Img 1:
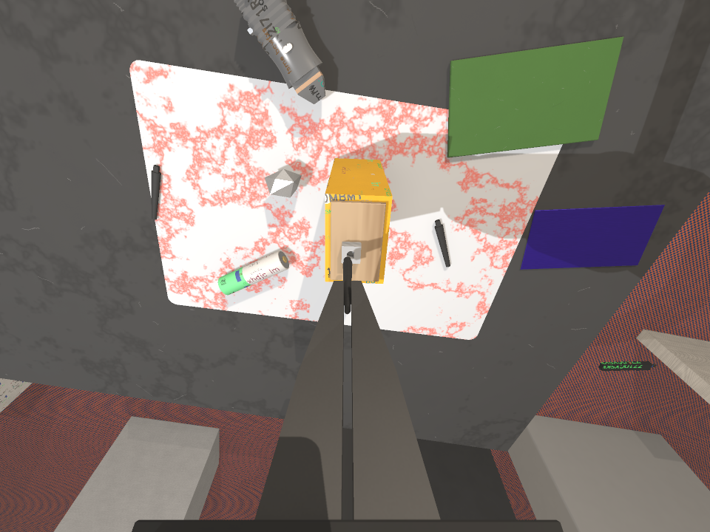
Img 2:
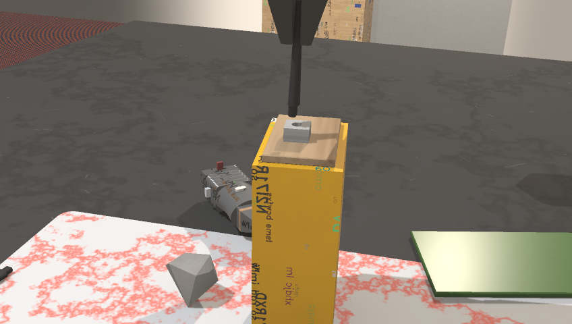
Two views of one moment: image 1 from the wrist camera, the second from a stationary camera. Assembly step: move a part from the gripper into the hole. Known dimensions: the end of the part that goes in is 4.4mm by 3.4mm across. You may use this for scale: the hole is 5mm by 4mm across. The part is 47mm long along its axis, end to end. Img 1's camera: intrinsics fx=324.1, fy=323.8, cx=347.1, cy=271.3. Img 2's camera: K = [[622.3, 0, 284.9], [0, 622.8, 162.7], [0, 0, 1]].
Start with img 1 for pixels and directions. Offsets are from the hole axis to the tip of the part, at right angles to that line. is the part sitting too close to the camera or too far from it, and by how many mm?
too far from the camera, 1.0 mm
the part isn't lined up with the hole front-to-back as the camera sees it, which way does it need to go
forward, toward the camera
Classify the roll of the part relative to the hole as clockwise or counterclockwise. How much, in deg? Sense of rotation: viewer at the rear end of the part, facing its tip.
Hard to tell from this view: probably between 20 deg clockwise and 13 deg counterclockwise. A closer look or another angle would help.
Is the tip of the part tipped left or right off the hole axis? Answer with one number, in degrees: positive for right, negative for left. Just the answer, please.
-1
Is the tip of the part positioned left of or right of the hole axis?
Left
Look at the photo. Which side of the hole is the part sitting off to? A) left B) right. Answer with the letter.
A
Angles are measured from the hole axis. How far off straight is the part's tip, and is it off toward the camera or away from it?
2°, away from the camera
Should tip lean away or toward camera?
toward
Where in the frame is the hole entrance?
(351, 255)
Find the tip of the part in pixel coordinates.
(347, 260)
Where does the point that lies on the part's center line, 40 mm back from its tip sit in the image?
(347, 301)
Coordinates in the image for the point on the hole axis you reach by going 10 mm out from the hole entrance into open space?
(351, 263)
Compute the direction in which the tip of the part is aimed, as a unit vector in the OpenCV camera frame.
[0.00, -0.47, 0.88]
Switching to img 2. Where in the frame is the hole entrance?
(297, 124)
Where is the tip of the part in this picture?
(293, 115)
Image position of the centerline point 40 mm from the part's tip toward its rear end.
(298, 17)
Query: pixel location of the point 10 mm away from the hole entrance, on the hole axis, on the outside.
(298, 101)
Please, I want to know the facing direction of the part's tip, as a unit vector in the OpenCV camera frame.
[-0.05, 0.92, 0.38]
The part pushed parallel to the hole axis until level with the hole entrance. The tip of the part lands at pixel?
(292, 125)
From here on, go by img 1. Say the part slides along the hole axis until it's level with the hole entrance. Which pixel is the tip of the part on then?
(347, 256)
